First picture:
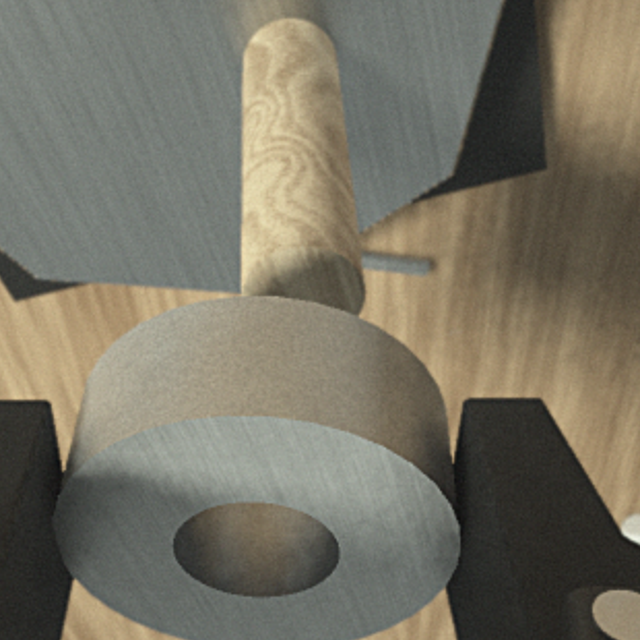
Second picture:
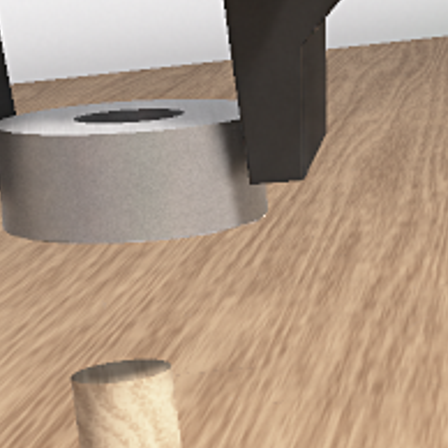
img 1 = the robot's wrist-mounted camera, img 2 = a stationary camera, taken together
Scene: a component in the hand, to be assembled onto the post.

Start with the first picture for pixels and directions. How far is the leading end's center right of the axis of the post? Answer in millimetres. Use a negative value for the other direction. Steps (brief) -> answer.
Leading end at (264, 435), post at (303, 297)
Gap along the axis ≈ 21.1 mm
Pushed straight on, it lands at (262, 296)
Its miss has a component of 41.7 px left
Scale that way ≈ 8.72 px/mm
Offset = 41.7 / 8.72 = 4.8 mm
Answer: -4.8

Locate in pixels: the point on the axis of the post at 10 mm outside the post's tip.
(307, 358)

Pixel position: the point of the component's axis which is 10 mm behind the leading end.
(258, 516)

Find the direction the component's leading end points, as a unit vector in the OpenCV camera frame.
[0.04, -0.76, 0.65]

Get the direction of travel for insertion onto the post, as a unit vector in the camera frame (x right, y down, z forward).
[-0.02, -0.76, 0.65]

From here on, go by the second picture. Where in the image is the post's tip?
(121, 371)

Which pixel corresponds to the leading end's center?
(135, 219)

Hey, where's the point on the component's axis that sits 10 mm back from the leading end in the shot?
(130, 146)

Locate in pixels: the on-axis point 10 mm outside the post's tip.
(112, 301)

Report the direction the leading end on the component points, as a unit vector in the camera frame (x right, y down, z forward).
[0.06, 0.95, 0.29]

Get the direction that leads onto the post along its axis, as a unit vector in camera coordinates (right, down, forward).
[0.12, 0.95, 0.27]

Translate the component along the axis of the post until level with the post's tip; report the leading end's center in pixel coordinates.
(153, 369)
